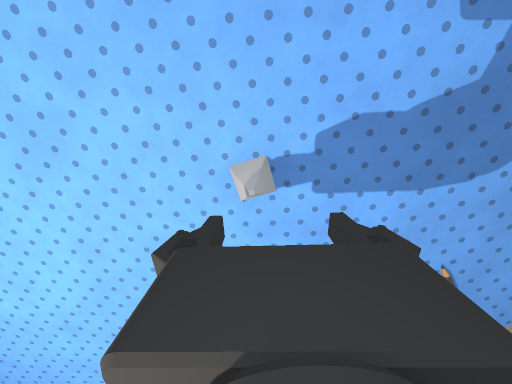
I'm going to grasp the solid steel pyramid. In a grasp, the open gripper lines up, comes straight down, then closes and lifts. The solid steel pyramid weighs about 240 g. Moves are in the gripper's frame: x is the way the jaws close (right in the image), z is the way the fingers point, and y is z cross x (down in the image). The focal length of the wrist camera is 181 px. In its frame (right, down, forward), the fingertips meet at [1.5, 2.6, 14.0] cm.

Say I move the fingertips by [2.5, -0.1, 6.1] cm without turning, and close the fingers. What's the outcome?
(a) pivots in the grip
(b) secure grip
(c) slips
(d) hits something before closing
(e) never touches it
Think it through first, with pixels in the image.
Open fingertips: [257, 195] and [332, 193]
Their height above the table: 1.2 cm
Way in: a finger hits the solid steel pyramid at [248, 196].
Answer: d

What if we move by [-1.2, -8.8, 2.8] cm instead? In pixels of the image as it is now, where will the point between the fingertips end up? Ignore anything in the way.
[256, 104]

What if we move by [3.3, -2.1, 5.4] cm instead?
[304, 177]

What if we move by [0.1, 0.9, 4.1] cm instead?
[273, 212]

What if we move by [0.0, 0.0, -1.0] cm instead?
[276, 231]
